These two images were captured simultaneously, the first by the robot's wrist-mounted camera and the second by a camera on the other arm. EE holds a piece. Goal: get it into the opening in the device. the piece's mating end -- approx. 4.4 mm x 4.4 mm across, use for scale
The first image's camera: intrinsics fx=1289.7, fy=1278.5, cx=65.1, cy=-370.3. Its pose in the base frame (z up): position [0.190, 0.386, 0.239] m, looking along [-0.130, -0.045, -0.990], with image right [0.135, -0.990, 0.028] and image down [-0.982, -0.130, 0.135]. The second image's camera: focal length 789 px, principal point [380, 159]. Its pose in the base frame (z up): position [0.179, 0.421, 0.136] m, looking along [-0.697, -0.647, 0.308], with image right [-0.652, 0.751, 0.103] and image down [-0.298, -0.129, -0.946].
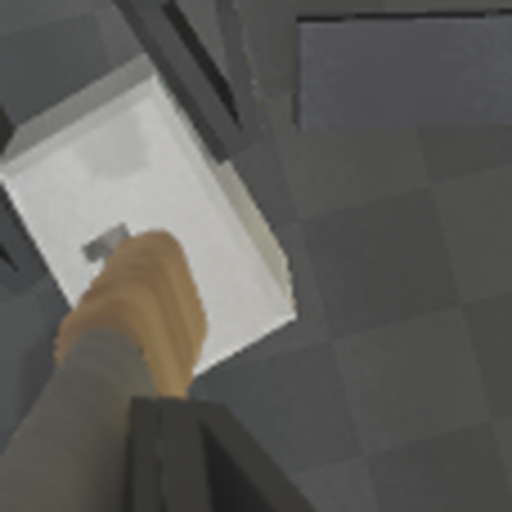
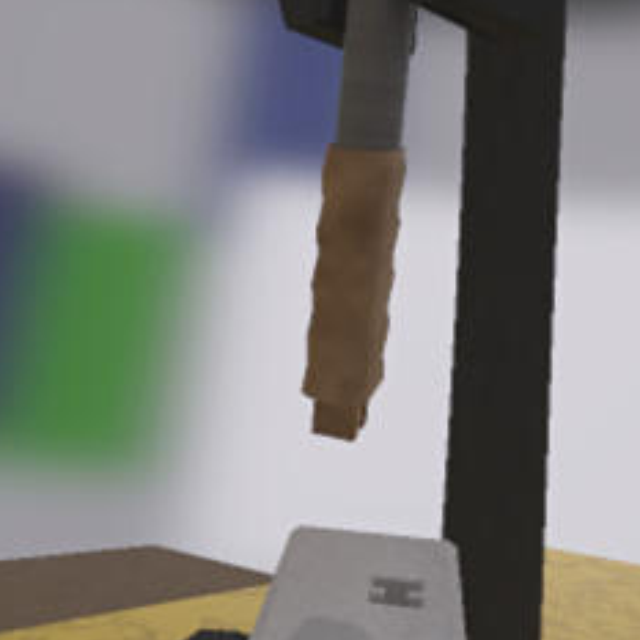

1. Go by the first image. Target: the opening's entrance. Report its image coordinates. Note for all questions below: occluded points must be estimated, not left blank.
[114, 258]
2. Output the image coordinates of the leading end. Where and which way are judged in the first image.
[166, 279]
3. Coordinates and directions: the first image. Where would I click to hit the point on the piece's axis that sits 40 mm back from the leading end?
[74, 462]
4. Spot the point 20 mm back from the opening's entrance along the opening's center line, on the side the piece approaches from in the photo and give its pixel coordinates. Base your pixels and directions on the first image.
[98, 346]
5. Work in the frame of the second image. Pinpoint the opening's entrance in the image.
[396, 591]
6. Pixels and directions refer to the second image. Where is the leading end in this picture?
[339, 429]
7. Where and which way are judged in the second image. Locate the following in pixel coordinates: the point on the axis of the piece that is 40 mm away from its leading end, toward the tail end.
[380, 17]
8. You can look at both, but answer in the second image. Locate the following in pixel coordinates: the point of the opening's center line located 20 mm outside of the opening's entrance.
[412, 384]
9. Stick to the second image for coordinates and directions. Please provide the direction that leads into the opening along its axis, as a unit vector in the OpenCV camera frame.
[-0.08, 1.00, -0.04]
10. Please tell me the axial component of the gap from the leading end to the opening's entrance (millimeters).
15.1 mm
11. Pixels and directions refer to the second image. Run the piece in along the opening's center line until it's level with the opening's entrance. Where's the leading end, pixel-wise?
[326, 585]
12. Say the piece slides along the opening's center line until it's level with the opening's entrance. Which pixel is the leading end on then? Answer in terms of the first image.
[170, 220]
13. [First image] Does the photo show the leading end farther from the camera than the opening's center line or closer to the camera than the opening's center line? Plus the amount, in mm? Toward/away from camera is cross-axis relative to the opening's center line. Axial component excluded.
Closer, 4.6 mm
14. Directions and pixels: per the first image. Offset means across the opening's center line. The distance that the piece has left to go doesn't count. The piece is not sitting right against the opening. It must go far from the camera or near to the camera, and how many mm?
Far from the camera, by 4.6 mm.
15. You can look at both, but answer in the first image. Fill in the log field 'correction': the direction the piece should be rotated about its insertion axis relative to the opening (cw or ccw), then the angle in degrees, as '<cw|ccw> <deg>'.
ccw 11
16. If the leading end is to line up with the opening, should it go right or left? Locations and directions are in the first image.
Left
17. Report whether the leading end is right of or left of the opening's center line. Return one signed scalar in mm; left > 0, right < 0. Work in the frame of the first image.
-5.0
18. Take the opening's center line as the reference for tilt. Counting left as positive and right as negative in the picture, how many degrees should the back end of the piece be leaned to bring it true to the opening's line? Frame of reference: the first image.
-7°
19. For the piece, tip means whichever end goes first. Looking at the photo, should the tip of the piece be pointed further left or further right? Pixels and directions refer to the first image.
It should be pointed further left.
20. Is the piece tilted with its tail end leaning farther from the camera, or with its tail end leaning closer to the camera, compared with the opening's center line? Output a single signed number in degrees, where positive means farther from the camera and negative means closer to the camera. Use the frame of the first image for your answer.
-6
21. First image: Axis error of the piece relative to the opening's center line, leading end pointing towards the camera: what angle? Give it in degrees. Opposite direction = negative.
-6
